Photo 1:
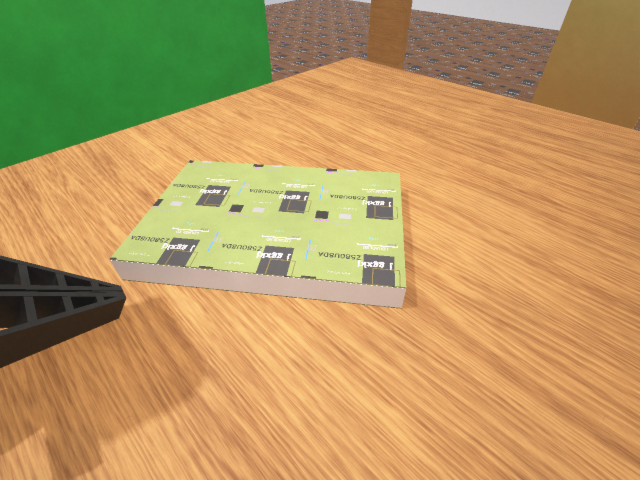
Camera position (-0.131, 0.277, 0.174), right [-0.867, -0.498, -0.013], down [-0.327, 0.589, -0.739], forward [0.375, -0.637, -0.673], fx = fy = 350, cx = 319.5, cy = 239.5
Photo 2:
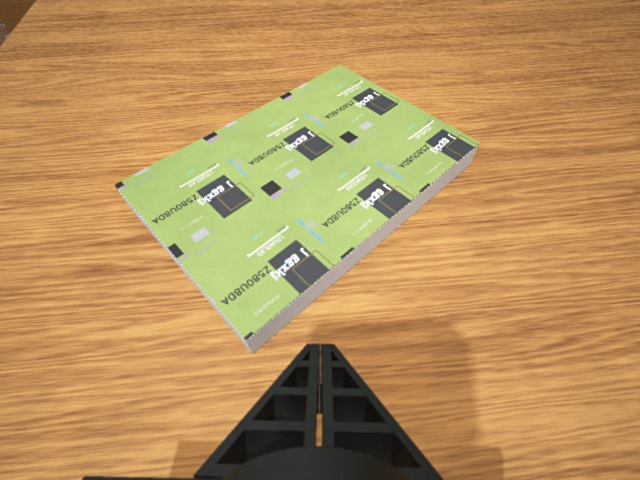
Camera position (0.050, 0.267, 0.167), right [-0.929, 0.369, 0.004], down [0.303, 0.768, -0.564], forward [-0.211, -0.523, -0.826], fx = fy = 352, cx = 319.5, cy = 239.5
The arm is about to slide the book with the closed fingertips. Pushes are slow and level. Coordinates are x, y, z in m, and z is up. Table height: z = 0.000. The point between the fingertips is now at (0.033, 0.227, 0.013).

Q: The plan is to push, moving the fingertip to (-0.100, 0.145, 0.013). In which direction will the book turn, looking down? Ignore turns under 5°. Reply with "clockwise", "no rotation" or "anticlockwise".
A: no rotation

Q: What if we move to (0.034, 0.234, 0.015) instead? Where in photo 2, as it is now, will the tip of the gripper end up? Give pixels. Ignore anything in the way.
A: (324, 372)

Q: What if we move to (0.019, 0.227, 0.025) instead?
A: (352, 336)
